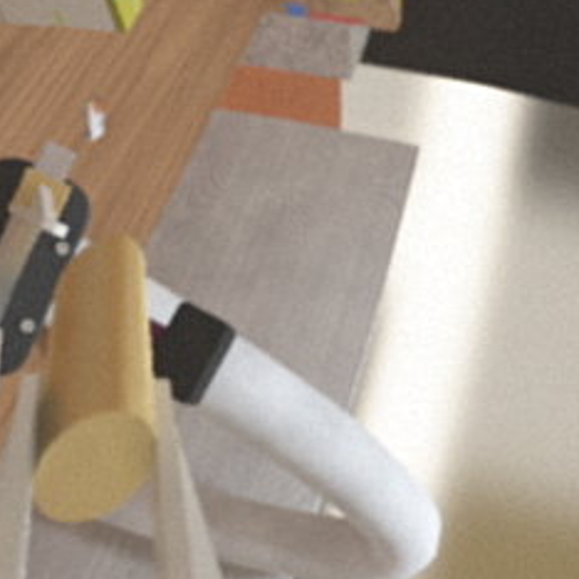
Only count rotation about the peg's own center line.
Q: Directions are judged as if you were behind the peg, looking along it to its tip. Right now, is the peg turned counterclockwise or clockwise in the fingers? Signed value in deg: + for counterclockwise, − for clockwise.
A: -26
